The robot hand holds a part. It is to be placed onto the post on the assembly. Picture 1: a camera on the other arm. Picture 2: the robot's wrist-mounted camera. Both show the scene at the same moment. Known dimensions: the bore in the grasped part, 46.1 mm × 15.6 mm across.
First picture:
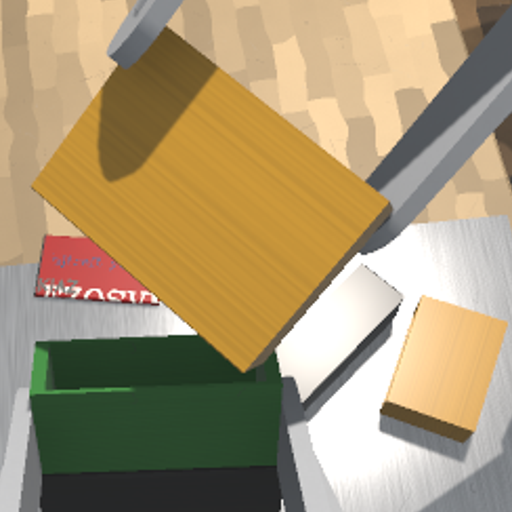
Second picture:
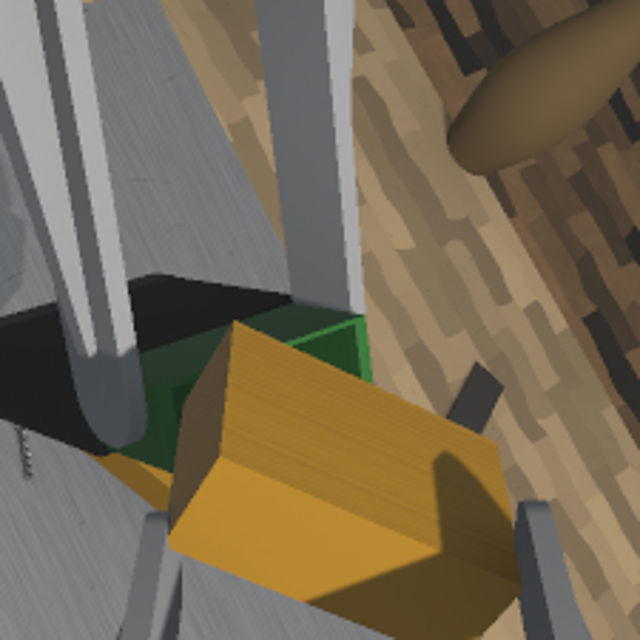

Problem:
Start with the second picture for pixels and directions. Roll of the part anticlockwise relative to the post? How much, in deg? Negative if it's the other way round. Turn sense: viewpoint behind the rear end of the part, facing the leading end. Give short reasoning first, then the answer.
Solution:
Across its leading end, its midline runs from x=208, y=361 to x=466, y=478
Matched to the post, that would run from x=193, y=425 to x=491, y=419
So it's rolled about 31° clockwise
Final answer: -31
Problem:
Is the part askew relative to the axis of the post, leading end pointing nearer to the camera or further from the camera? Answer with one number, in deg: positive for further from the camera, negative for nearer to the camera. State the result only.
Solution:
31
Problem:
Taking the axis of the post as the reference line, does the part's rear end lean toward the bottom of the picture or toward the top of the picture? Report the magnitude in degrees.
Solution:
34° down
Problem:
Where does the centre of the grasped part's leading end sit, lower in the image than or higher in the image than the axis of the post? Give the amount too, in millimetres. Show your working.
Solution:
Leading end at x=341, y=422, post at x=273, y=390
Gap along the axis ≈ 17.2 mm
Pushed straight on, it lands at x=277, y=405
Its miss has a component of 13.1 px toward the bottom of the picture
Scale that way ≈ 5.76 px/mm
Offset = 13.1 / 5.76 = 2.3 mm
Final answer: 2.3 mm lower
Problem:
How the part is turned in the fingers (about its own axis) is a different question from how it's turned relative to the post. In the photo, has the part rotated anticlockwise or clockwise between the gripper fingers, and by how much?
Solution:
It has rotated 31° clockwise between the fingers.
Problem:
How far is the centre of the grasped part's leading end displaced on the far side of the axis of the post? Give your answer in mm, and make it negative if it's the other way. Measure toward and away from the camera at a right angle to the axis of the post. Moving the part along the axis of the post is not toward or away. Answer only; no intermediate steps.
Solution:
1.6
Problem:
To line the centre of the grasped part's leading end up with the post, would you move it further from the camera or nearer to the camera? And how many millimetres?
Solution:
1.6 mm nearer
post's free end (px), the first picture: x=154, y=361
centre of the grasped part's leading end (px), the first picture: x=148, y=277
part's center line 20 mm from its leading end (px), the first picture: x=220, y=186
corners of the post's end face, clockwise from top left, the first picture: x=35, y=341, x=271, y=331, x=282, y=384, x=29, y=394
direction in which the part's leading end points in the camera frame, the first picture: [-0.60, 0.76, 0.26]
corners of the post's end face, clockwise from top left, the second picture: x=155, y=387, x=365, y=314, x=374, y=392, x=171, y=473
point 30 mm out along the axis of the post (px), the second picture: x=392, y=420
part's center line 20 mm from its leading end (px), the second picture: x=344, y=500
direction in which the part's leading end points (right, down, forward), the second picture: [0.01, -0.60, 0.80]
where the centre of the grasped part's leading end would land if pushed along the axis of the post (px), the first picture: x=152, y=352
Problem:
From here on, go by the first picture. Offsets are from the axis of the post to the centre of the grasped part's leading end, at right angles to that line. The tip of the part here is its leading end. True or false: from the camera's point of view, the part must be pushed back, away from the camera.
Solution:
False
